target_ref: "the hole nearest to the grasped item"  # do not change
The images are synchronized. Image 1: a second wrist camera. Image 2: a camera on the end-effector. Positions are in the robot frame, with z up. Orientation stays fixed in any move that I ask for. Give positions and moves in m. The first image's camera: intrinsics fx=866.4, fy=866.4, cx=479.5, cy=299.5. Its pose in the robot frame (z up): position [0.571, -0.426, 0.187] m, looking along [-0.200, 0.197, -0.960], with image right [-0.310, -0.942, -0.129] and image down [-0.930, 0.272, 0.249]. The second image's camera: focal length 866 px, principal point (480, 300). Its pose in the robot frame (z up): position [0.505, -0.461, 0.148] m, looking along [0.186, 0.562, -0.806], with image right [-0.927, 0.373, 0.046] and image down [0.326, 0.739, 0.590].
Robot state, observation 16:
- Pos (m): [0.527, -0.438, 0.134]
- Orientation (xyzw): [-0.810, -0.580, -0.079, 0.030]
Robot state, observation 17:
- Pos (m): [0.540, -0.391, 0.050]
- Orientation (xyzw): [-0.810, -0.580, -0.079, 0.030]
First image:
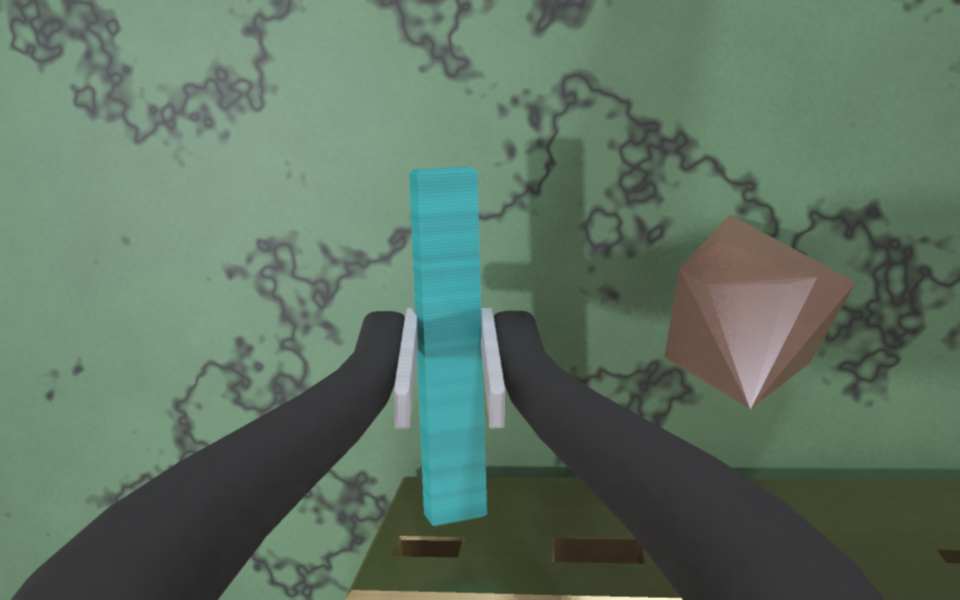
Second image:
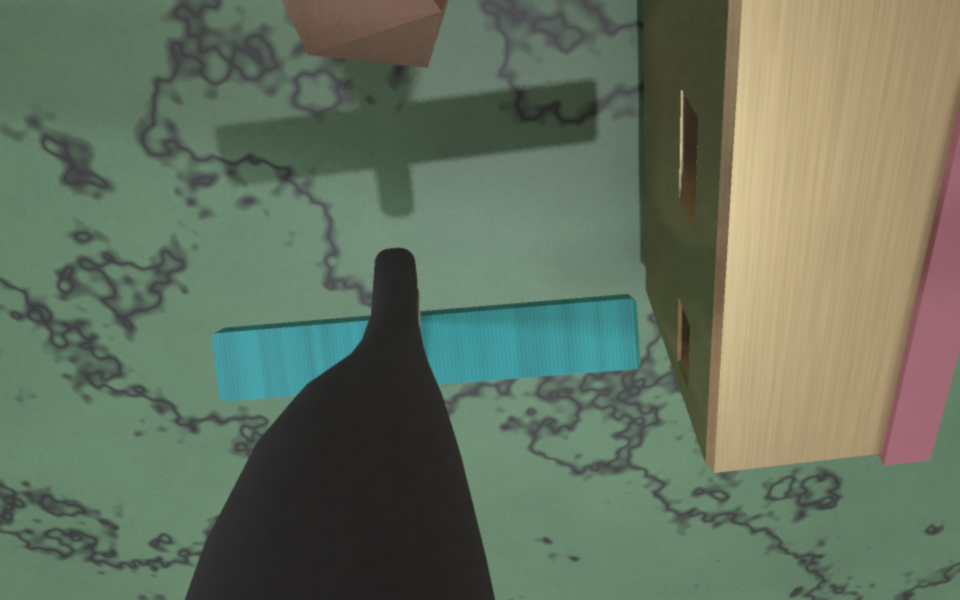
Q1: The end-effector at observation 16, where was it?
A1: [0.527, -0.438, 0.134]
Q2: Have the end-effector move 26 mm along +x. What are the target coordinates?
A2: [0.566, -0.391, 0.050]
